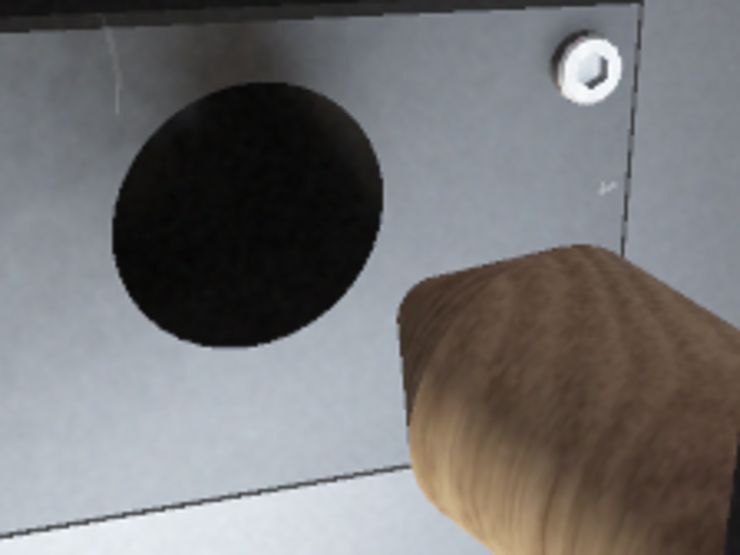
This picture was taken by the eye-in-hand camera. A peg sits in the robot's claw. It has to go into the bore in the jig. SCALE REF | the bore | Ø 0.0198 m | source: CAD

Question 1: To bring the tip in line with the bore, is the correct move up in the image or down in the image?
Up

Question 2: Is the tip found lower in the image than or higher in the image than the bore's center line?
Lower

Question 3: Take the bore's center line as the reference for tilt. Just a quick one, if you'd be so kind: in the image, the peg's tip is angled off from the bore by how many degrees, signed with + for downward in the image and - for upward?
-10°

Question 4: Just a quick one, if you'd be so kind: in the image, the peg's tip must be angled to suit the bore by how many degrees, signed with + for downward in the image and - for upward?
+10°

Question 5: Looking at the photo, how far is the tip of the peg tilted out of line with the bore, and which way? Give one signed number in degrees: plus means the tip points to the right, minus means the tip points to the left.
-11°

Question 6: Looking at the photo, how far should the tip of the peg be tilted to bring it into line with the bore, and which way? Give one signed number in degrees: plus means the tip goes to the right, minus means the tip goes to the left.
11°

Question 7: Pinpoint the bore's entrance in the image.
[252, 216]

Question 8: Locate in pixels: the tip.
[425, 307]

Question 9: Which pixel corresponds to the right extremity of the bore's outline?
[383, 187]

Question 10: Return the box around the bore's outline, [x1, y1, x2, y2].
[112, 82, 383, 349]

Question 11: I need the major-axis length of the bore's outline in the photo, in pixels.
287 px

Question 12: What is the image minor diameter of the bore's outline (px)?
248 px

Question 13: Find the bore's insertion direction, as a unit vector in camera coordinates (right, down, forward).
[-0.60, -0.23, 0.77]

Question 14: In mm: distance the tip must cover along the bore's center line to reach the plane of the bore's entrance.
18.2 mm

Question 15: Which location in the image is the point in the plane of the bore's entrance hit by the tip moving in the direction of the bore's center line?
[317, 226]
